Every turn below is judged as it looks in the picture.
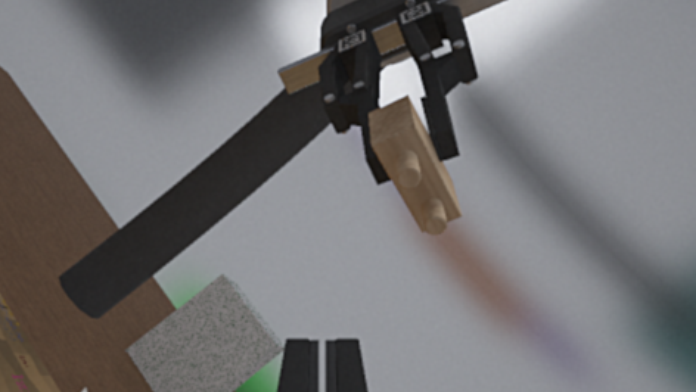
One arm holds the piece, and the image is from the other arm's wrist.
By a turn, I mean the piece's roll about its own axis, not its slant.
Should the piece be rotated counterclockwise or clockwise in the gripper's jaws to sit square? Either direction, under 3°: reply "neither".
Clockwise

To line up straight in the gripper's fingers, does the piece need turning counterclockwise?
No
